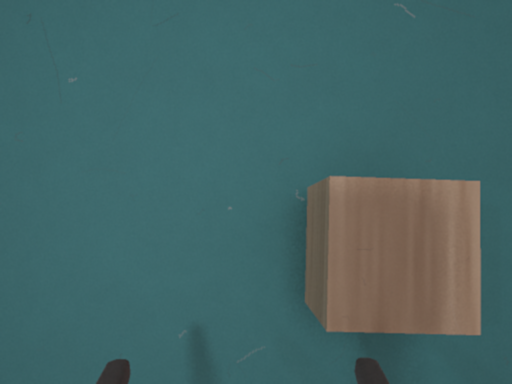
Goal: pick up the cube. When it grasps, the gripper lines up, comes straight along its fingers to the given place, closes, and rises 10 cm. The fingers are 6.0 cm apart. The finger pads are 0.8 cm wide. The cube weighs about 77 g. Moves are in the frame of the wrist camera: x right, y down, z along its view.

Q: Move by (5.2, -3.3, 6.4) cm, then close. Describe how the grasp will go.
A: It's held firmly, and lifts cleanly.

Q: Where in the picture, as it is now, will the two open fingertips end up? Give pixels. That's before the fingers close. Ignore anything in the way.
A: (301, 226) and (446, 226)
